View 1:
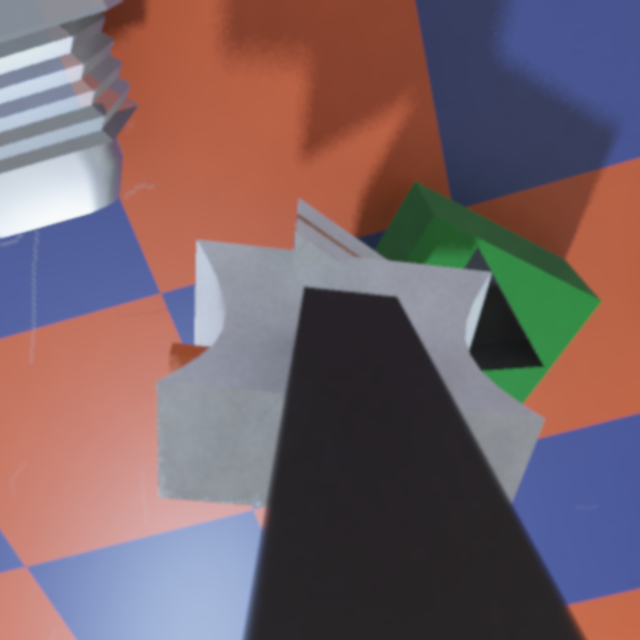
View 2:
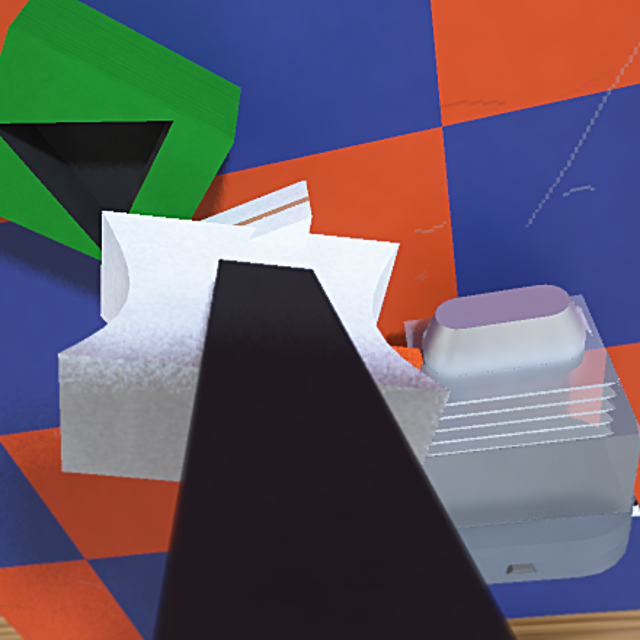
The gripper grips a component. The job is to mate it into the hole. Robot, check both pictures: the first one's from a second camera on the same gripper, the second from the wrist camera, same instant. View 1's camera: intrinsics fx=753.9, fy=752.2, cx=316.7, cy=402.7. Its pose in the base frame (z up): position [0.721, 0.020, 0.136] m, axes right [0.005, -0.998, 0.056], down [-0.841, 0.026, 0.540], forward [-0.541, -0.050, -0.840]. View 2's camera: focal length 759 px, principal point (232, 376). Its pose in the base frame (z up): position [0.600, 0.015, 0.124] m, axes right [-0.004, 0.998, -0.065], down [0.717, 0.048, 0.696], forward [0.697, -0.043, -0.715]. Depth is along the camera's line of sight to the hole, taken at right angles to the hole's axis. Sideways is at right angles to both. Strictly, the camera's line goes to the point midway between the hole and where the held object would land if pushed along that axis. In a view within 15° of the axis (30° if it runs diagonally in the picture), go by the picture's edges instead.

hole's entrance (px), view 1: (471, 332)
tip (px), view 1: (336, 276)
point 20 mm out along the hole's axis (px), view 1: (501, 392)
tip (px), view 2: (244, 248)
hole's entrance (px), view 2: (90, 171)
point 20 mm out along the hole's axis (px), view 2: (61, 245)
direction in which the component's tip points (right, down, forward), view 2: [0.00, -0.62, 0.78]
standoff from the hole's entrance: 1.8 mm
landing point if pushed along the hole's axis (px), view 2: (244, 242)
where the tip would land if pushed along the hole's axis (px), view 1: (336, 272)
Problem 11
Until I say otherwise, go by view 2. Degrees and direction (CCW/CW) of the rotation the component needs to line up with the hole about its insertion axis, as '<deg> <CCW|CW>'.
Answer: 20.6 CW
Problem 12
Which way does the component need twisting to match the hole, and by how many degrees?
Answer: Clockwise, 20.6°
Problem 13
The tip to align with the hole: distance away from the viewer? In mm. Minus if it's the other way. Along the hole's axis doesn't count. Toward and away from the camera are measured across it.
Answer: -5.6
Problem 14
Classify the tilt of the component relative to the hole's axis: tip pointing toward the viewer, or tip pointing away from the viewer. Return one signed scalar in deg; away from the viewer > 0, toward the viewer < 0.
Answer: 6.4
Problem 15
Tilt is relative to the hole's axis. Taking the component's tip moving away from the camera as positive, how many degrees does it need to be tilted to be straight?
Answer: -6.4°
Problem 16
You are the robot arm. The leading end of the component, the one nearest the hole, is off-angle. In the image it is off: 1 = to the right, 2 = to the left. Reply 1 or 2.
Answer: 2
